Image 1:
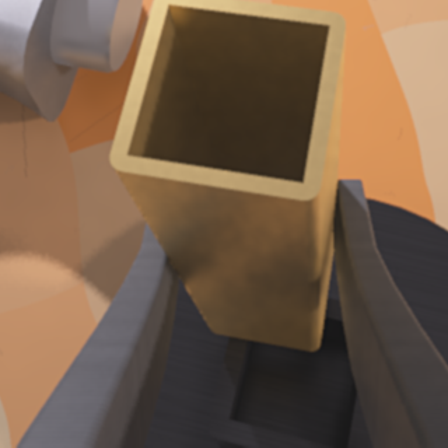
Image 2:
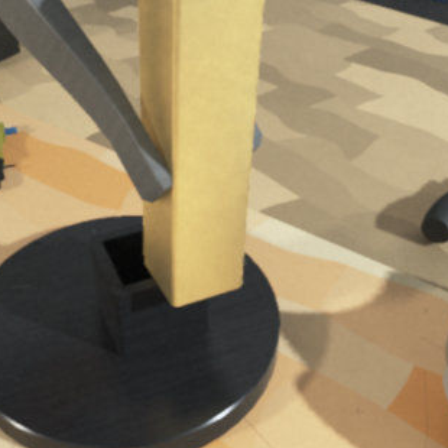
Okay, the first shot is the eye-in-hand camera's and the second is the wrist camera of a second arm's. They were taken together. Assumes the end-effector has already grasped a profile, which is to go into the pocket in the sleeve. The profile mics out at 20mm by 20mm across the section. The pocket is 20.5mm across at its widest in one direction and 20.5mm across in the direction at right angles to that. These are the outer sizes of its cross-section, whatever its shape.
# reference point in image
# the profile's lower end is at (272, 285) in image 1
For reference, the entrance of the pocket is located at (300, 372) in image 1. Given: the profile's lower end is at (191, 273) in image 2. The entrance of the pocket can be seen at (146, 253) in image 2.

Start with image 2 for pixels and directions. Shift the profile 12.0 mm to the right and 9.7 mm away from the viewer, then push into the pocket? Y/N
No. That move goes the wrong way. Tilt the profile's rear end 2° to the left, pivoting on its tip. Roll it 3° clockwise, as seen from its rear end. Shift the profile 12.0 mm to the left and 9.7 mm away from the viewer. Then push it straight in.
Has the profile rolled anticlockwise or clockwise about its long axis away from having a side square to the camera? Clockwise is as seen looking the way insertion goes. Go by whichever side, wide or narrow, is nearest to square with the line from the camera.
Anticlockwise
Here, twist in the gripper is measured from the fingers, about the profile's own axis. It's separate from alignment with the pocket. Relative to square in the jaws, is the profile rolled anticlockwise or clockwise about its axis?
Clockwise
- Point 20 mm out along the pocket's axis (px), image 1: (303, 355)
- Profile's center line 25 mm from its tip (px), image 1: (265, 249)
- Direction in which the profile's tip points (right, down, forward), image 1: [0.06, 0.49, 0.87]
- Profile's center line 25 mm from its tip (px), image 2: (193, 195)
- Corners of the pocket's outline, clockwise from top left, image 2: (101, 241), (167, 223), (194, 266), (123, 286)
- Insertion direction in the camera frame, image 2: [0.07, 0.84, 0.54]
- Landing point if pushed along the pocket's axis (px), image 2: (191, 274)
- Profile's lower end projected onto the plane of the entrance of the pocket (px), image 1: (272, 286)
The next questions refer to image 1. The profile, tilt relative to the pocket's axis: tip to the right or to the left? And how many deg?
2° right
